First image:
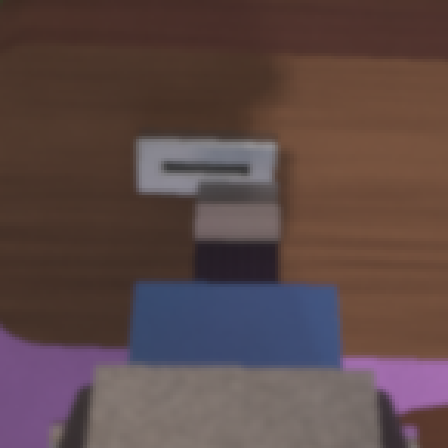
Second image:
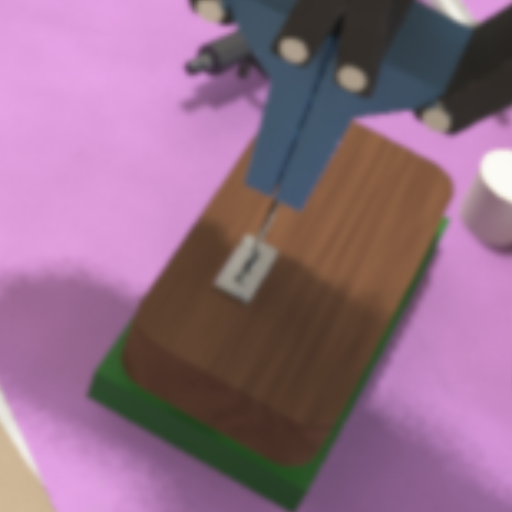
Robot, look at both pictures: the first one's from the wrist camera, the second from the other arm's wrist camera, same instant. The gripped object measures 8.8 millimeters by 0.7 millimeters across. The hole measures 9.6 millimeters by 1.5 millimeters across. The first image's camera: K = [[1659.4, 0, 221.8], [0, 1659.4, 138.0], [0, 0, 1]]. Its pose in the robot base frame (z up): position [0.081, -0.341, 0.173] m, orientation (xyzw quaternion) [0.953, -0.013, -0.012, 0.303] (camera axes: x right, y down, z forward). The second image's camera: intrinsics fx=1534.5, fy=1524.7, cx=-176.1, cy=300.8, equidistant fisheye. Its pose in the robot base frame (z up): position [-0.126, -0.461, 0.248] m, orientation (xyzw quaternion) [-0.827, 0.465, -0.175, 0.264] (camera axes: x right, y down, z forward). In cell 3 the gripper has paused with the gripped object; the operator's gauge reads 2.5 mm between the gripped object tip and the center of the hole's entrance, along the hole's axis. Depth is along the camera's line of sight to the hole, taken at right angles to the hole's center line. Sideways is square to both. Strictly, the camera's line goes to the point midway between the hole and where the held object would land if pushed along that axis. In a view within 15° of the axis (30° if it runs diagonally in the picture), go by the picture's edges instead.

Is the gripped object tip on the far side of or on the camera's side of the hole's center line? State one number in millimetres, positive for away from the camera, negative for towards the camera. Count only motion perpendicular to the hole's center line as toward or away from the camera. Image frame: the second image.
+3.5
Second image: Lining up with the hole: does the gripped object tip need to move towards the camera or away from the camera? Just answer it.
towards
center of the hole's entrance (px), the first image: (205, 169)
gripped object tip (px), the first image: (237, 184)
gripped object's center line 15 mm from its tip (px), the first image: (236, 273)
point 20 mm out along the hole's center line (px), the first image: (201, 288)
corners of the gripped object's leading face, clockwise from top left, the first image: (197, 181), (278, 182), (278, 187), (197, 186)
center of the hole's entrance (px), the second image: (247, 265)
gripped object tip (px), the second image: (257, 245)
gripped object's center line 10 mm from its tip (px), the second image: (271, 212)
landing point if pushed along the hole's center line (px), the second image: (254, 254)
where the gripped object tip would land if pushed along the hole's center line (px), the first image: (237, 170)
